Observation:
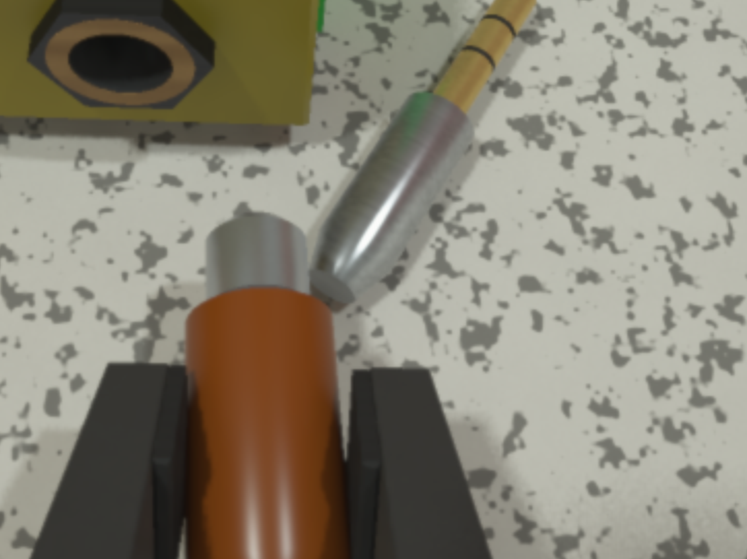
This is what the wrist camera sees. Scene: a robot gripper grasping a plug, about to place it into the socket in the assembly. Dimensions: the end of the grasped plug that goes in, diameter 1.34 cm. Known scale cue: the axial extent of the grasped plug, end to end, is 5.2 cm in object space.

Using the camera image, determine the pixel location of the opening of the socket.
x=120, y=64

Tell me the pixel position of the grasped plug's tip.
x=255, y=231

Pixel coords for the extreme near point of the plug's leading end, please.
x=258, y=211

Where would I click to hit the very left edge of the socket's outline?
x=67, y=60

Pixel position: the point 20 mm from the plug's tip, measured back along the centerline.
x=261, y=367

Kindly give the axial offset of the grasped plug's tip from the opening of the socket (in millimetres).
20.8

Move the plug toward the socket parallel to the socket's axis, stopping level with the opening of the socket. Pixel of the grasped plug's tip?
x=260, y=98

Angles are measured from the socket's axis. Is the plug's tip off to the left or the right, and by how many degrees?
The left, 3°

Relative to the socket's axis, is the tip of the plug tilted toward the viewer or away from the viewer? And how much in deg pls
7 degrees away

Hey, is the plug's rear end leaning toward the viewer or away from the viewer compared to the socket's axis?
Toward

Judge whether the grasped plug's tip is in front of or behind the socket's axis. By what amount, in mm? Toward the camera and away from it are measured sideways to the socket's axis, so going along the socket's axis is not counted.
5.5 mm behind

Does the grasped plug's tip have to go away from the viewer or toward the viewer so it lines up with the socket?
Toward

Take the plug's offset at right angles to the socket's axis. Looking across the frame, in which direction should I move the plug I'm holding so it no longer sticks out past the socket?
To the left.
